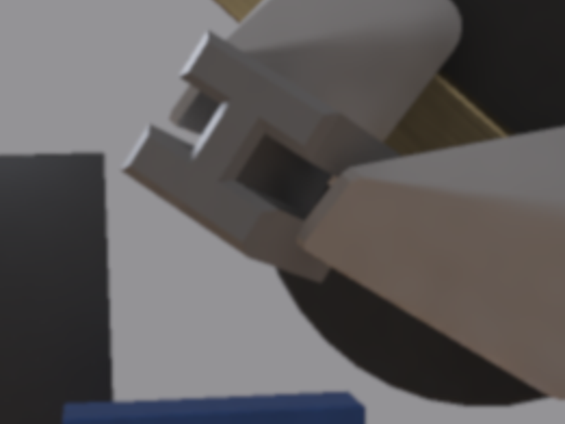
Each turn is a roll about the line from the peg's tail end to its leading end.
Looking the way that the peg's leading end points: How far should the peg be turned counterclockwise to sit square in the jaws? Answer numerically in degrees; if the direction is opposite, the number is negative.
10
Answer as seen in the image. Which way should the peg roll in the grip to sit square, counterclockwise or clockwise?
Clockwise
